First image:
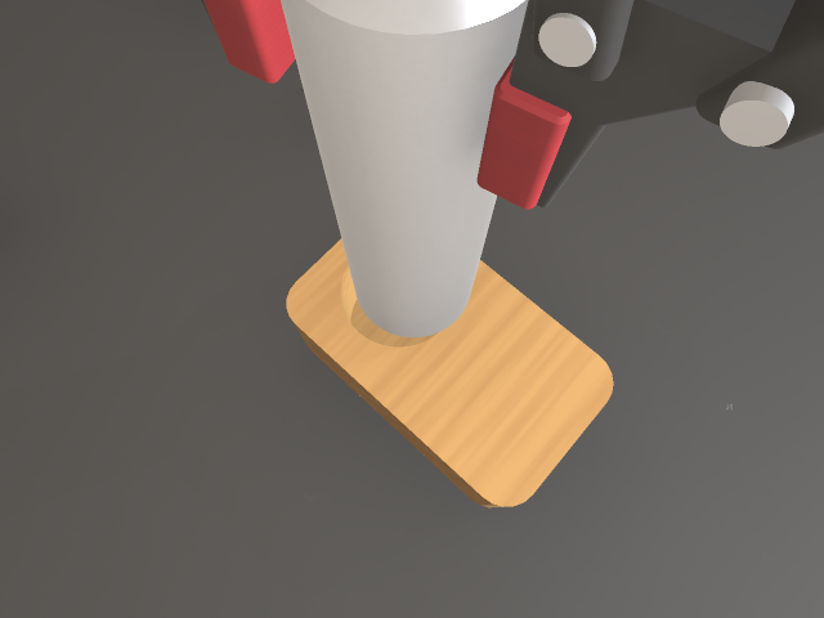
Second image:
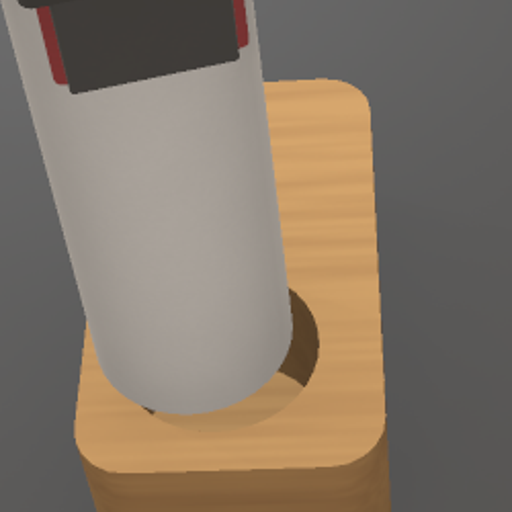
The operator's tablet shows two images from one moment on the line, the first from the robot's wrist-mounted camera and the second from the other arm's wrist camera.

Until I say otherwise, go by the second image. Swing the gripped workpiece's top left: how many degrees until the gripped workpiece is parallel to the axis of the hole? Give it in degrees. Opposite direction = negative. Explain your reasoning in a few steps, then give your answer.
Tip at (194, 338)
50 mm back along its center line: (150, 107)
If it were straight, that would be at (150, 107)
The difference has a component of 0.0 px right
At about 7.64 px/mm, that's 0.0 / 7.64 = 0.0 mm
Its top leans asin(0.0 / 50) = 0° that way
Final answer: 0

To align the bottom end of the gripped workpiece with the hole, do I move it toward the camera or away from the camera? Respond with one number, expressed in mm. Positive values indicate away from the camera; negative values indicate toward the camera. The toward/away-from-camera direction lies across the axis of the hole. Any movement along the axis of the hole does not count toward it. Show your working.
The second image: tip at (194, 338), hole at (219, 346)
The first image: tip at (413, 284), hole at (399, 290)
Let g be the gap along the axis, d the offset away from the second image's camera, and s the offset to the right in the second image
s ≈ -3.4 mm
In the second image it looks 1.9 mm out along the axis: 0.6 g + 0.8 d + 0.01 s = 1.9
In the first image it looks 1.4 mm out along the axis: 0.36 g - 0.54 d - 0.76 s = 1.4
Solving: g = 0.2 mm, d = 2.3 mm
Final answer: -2.3
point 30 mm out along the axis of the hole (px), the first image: (396, 240)
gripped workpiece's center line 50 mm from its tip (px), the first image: (413, 182)
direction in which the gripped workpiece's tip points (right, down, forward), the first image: [0.00, 0.33, 0.94]
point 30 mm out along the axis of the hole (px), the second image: (195, 217)
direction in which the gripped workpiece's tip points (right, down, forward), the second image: [0.11, 0.71, 0.70]
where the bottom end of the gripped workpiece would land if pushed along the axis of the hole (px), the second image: (195, 339)
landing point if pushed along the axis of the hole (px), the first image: (413, 284)
